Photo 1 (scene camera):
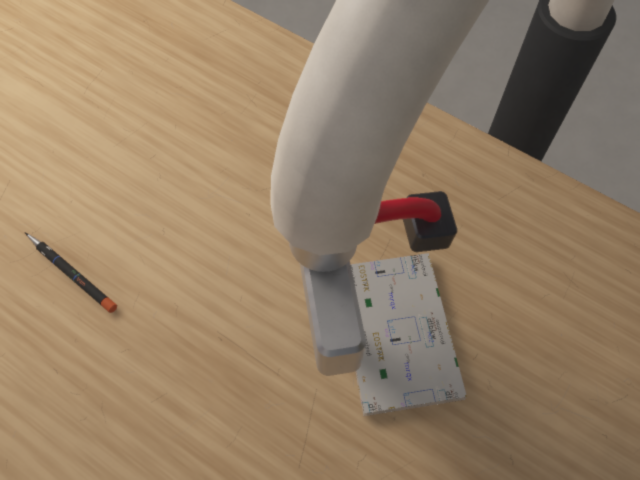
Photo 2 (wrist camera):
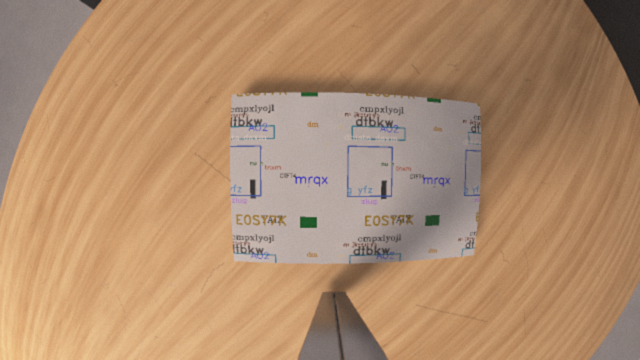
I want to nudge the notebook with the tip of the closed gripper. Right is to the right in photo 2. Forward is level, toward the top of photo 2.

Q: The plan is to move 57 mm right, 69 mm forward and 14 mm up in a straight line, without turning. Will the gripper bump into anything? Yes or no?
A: Yes
